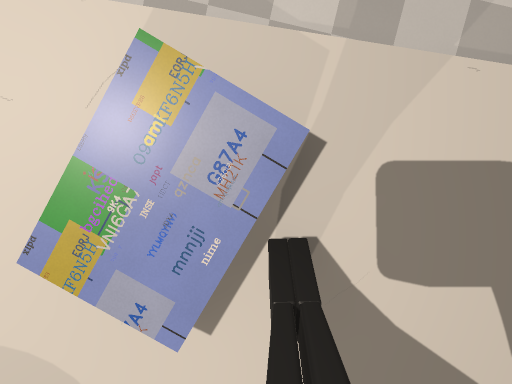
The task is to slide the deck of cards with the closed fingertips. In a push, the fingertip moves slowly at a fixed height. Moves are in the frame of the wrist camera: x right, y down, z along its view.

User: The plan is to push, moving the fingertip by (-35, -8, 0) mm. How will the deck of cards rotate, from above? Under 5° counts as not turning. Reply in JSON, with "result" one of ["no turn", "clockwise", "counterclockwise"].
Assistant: {"result": "clockwise"}

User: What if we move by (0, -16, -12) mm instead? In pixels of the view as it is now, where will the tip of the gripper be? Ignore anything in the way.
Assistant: (290, 220)

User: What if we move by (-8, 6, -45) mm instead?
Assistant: (272, 324)
